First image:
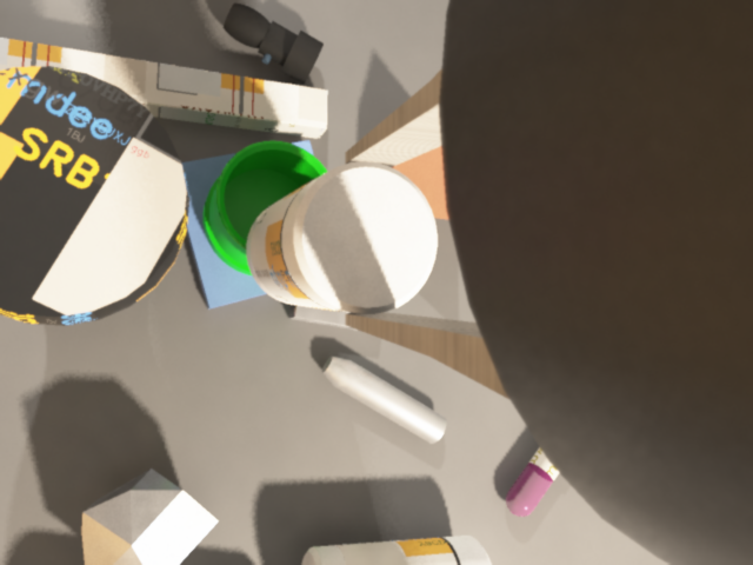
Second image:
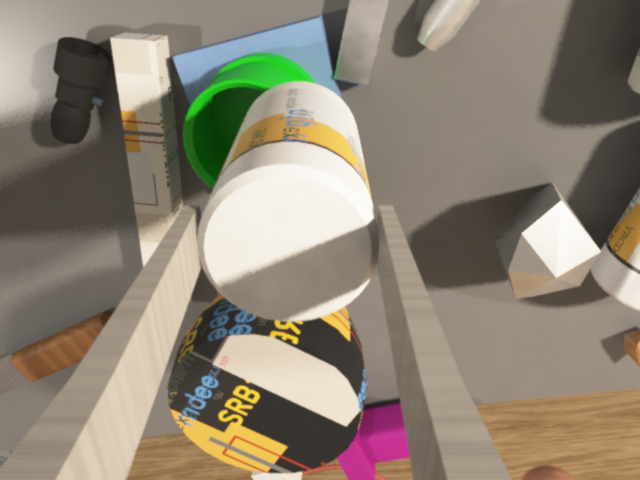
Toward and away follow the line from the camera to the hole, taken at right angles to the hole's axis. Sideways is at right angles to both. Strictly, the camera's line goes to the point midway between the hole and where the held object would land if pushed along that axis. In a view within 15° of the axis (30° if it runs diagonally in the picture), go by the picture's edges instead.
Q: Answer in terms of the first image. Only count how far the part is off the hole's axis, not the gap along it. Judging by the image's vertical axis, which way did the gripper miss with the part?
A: Down

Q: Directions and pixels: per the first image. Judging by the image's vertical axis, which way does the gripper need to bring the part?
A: Up

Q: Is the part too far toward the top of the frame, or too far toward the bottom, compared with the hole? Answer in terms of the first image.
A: Too far toward the bottom

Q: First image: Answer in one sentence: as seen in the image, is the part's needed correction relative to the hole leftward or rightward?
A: Its needed correction is leftward.

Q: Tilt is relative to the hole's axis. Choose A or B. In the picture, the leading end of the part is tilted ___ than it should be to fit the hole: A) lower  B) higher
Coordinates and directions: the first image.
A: B
